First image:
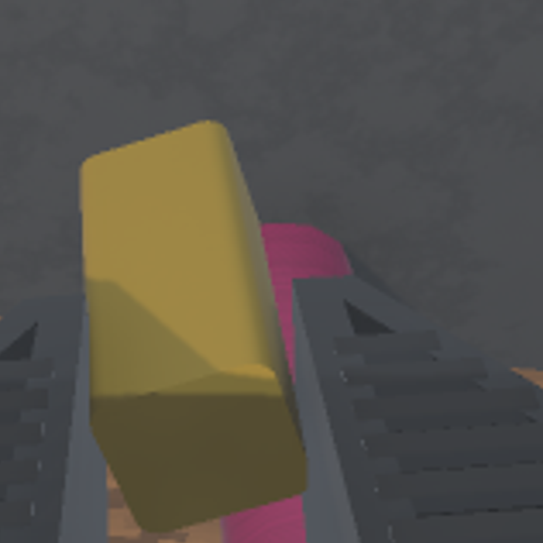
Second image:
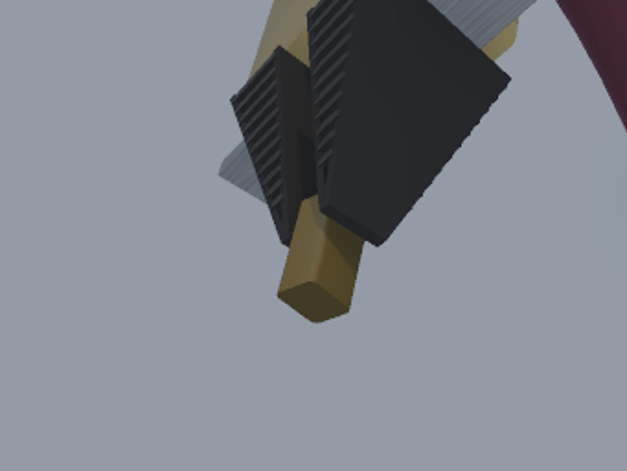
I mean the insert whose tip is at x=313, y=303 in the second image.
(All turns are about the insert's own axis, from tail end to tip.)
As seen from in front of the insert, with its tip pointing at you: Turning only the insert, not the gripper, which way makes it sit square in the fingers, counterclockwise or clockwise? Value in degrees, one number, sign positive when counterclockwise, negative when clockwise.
14
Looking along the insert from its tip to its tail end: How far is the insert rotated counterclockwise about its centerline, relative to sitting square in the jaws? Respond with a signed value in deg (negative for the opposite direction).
-14
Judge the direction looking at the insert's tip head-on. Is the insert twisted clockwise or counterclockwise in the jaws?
Clockwise
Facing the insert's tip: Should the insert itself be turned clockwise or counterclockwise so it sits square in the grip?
Counterclockwise
